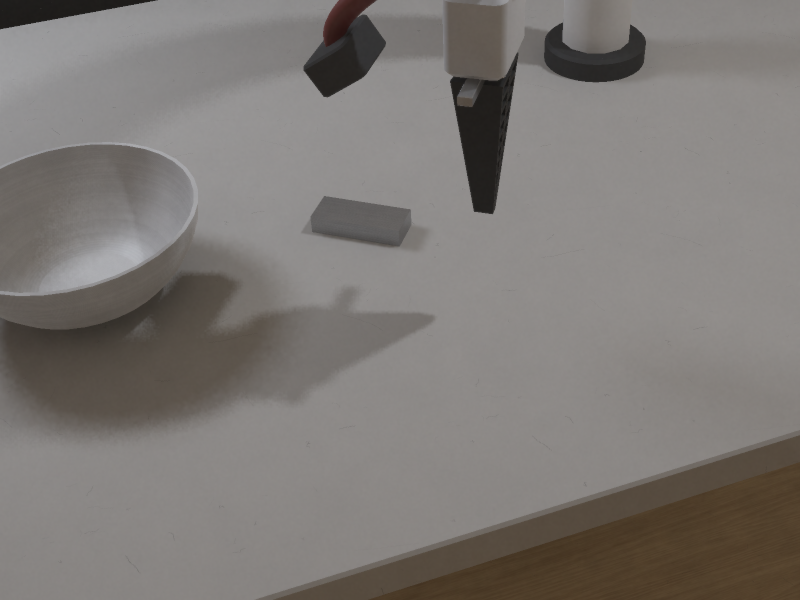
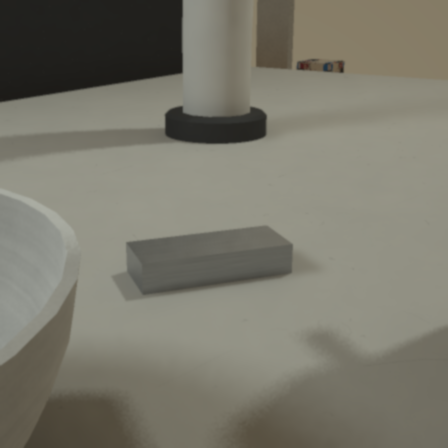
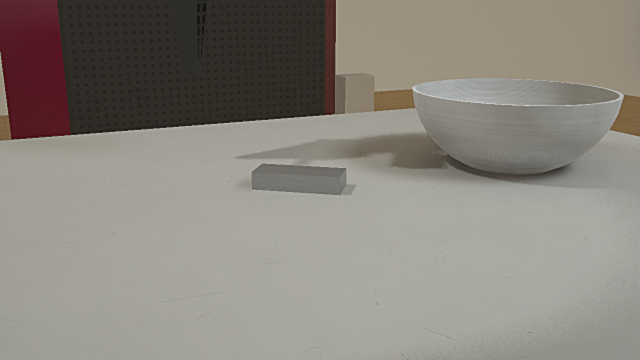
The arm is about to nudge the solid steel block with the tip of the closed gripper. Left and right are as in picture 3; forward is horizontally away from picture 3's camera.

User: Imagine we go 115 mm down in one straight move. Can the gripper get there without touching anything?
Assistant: No
